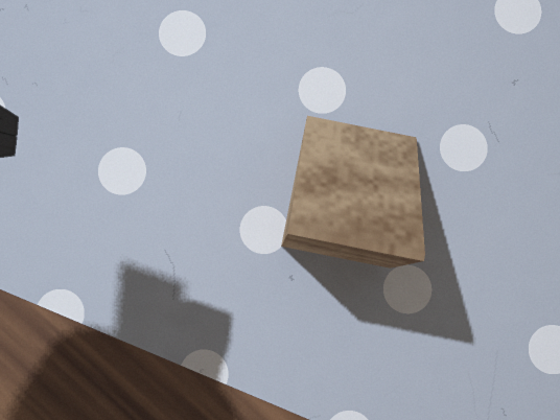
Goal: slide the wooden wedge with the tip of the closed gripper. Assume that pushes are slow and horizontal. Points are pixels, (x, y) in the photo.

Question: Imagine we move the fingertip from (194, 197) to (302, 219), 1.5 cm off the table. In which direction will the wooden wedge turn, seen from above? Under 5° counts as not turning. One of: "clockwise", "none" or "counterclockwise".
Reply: counterclockwise
